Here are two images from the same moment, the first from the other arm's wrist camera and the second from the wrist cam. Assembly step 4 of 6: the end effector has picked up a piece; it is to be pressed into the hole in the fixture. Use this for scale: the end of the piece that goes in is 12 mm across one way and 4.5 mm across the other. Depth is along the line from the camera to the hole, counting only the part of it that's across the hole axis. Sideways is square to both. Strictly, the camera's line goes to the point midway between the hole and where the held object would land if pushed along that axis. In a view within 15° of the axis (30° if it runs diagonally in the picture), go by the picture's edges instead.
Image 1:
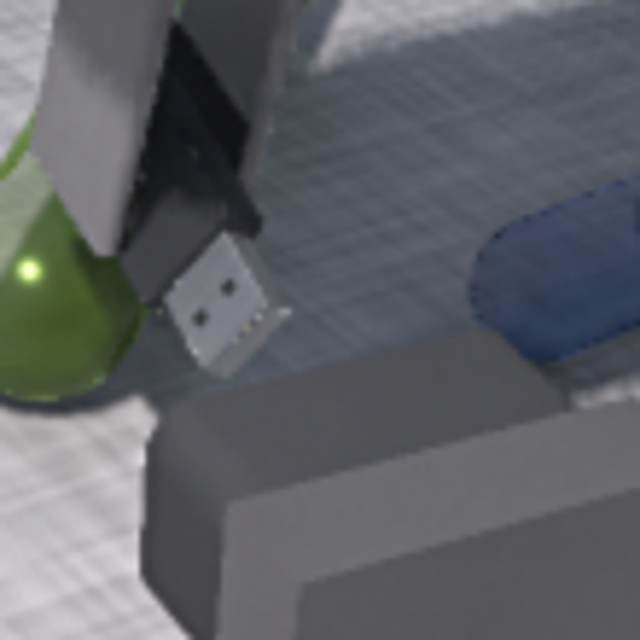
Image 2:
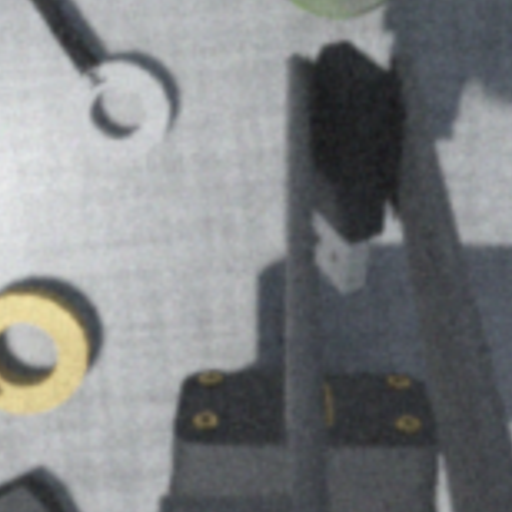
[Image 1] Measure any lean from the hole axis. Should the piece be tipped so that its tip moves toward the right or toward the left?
Its tip should move toward the right.
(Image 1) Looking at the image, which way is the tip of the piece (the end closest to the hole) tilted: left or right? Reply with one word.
left
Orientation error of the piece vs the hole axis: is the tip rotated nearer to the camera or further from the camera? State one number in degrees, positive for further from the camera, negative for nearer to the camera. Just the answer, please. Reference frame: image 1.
14
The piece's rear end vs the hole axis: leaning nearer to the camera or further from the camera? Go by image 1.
nearer
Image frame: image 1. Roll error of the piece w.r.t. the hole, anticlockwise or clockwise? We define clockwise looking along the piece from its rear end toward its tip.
anticlockwise
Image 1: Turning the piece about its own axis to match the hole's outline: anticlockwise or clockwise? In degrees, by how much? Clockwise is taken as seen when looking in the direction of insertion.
30 degrees clockwise
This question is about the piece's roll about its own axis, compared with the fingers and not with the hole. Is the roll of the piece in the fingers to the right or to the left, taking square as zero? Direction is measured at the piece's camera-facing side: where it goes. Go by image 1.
right
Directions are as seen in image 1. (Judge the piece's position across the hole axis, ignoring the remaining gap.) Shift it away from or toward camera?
Toward
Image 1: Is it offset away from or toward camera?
Away
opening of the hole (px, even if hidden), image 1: (335, 463)
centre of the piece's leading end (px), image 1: (248, 343)
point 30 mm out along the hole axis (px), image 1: (204, 328)
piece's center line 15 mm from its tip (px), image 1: (194, 248)
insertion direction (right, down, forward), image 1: [0.53, 0.59, -0.61]
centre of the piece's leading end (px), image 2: (335, 270)
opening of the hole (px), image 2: (313, 403)
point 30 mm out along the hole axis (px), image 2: (318, 241)
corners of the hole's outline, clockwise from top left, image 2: (298, 386), (324, 386), (328, 422), (300, 421)
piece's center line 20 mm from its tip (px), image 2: (343, 175)
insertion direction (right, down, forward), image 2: [-0.03, 0.99, 0.16]
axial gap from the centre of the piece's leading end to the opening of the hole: 25 mm
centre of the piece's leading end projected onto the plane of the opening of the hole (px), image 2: (330, 404)
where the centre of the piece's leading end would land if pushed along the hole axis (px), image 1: (358, 455)
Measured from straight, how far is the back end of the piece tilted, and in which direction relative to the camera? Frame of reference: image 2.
18°, toward the camera
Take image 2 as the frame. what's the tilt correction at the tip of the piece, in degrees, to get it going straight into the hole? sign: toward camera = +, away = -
+18°
